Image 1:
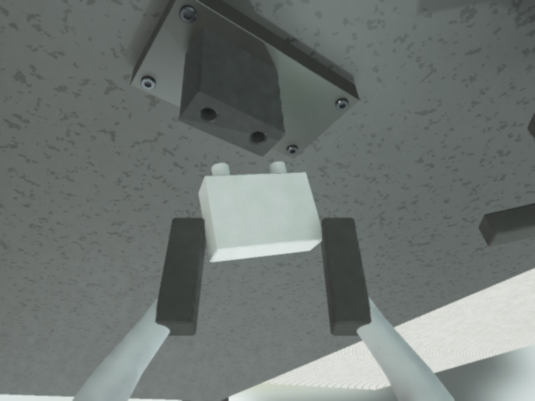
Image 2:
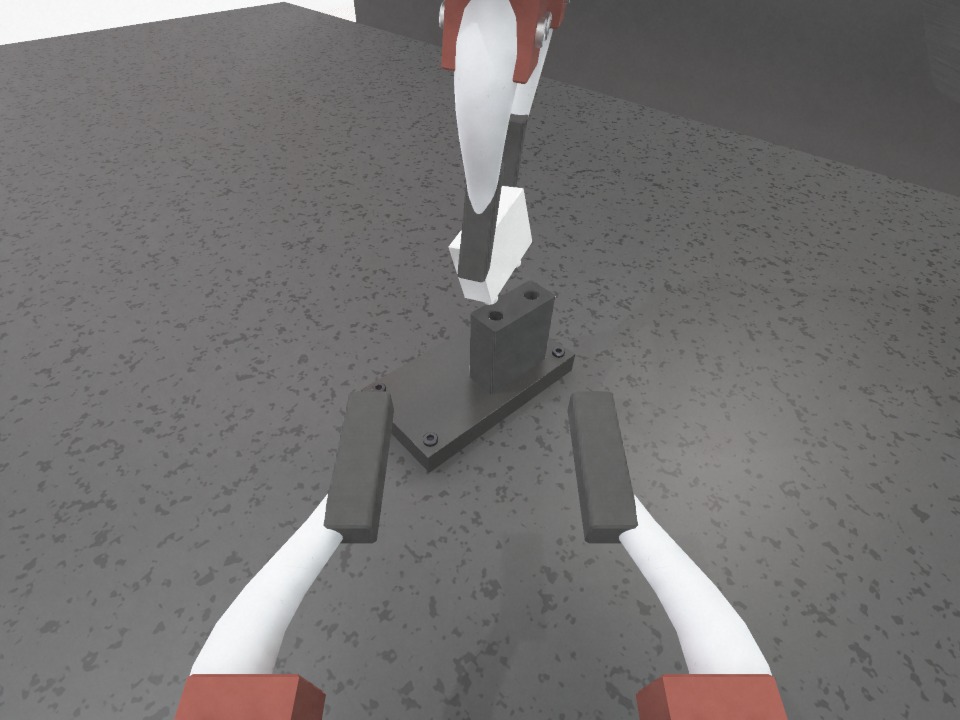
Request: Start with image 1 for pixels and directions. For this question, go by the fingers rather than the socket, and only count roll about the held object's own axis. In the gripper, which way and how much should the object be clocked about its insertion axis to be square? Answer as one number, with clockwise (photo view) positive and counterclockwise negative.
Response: -18°
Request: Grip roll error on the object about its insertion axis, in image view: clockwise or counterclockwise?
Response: clockwise
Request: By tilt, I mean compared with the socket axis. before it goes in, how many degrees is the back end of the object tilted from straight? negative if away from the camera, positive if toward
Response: -12°
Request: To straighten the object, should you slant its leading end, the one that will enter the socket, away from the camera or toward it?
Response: away
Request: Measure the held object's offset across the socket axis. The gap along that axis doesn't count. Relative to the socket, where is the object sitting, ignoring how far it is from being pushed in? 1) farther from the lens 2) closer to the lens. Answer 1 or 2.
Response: 1
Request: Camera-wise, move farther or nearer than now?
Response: Nearer
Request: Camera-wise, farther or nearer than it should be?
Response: Farther
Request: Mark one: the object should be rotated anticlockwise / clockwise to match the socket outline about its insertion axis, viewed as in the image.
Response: clockwise
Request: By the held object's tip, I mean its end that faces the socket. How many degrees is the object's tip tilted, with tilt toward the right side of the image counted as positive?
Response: -9°
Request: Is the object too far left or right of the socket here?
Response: right
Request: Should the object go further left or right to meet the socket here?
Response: left
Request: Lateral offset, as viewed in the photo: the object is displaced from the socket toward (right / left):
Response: Right
